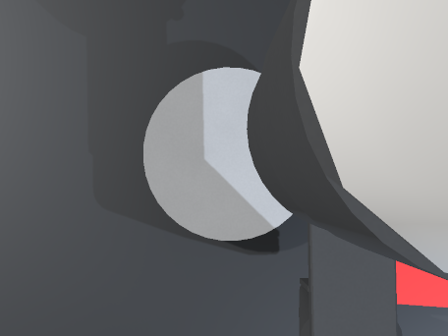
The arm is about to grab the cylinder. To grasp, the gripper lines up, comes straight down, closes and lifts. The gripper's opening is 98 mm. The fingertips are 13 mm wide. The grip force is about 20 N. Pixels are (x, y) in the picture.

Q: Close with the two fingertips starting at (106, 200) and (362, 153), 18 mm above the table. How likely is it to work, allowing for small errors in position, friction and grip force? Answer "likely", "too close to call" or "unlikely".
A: too close to call
